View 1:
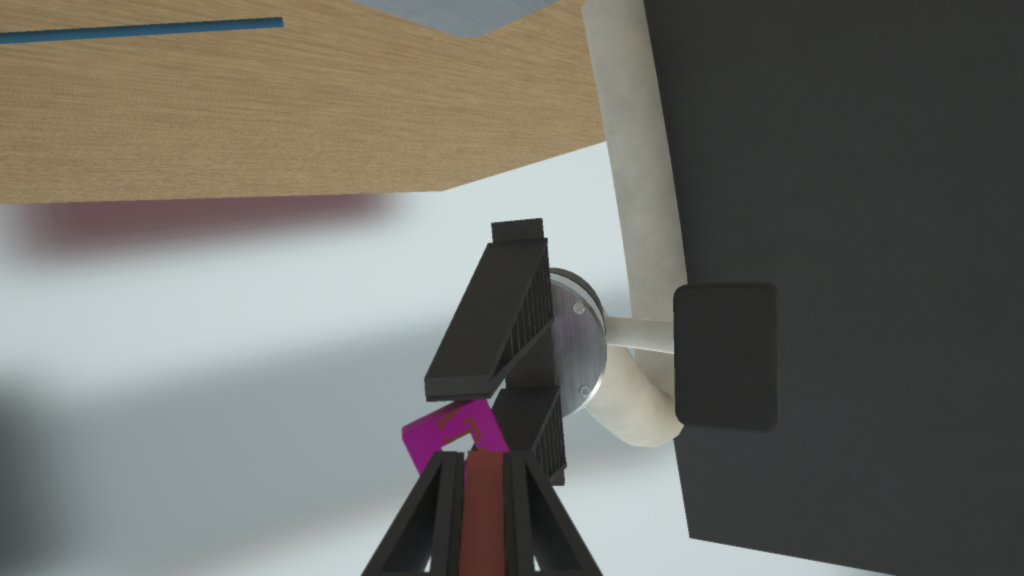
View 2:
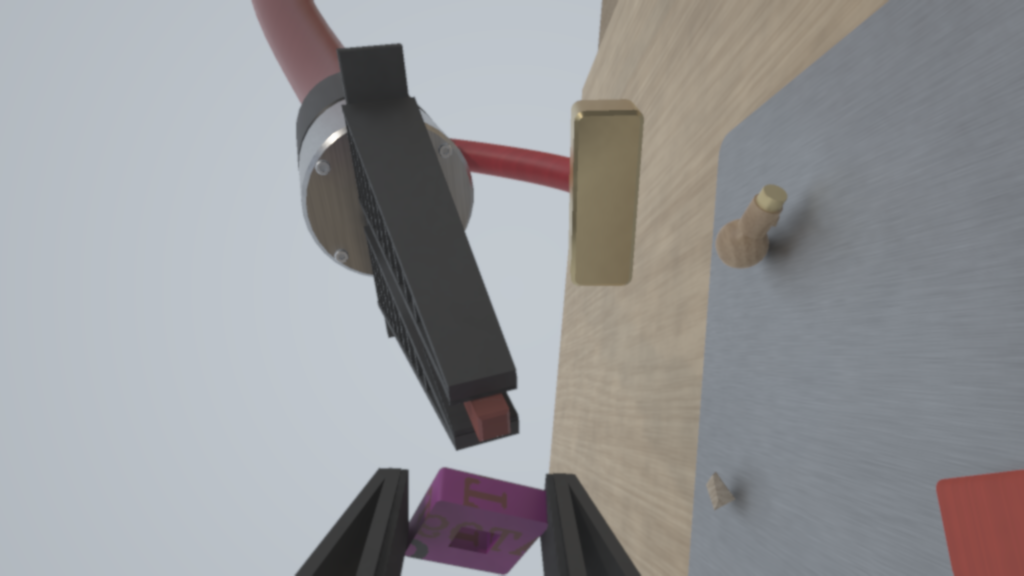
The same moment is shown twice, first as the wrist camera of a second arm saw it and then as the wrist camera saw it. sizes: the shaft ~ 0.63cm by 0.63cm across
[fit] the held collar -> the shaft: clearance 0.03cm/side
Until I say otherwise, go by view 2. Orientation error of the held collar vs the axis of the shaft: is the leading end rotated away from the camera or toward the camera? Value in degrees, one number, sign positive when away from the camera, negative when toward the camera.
-5.9
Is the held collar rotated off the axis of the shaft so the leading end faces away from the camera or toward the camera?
Toward
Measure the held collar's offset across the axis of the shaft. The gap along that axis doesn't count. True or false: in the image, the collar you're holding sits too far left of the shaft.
True
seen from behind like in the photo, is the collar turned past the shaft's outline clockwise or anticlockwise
clockwise
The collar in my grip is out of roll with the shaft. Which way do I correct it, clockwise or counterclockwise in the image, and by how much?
Counterclockwise, by 23.5°.
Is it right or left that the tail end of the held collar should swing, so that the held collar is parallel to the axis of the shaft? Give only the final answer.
Right
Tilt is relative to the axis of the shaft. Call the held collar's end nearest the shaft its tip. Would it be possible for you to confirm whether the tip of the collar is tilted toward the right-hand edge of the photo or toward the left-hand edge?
It is tilted toward the right-hand edge.
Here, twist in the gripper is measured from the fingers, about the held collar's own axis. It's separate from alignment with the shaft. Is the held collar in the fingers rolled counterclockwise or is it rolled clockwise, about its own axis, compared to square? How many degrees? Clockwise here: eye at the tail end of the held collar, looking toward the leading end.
Clockwise, 19.0 deg
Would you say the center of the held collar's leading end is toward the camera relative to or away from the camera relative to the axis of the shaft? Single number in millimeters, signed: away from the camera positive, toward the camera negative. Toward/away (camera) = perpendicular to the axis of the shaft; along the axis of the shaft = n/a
3.2
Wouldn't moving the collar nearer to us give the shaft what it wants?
Yes
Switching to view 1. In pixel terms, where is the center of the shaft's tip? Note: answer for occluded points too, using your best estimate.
(484, 463)
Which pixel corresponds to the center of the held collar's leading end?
(461, 455)
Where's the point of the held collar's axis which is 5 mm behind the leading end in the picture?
(459, 448)
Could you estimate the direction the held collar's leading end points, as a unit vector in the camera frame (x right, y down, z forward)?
[0.20, 0.04, -0.98]
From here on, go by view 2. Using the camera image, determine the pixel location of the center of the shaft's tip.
(495, 427)
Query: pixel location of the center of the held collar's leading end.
(476, 506)
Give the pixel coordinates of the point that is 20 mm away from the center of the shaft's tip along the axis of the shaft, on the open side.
(532, 507)
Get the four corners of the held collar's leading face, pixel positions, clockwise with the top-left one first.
(441, 464), (548, 489), (506, 542), (407, 522)
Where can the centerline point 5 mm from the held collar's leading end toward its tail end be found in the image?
(474, 534)
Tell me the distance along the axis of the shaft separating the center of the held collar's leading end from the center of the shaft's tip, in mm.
12.4 mm
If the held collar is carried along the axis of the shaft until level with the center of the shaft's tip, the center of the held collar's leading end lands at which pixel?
(458, 457)
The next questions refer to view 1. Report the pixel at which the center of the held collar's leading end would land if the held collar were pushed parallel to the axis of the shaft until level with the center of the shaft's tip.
(458, 496)
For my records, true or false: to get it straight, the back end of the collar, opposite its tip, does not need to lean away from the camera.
True
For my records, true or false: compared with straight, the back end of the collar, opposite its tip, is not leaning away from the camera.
False
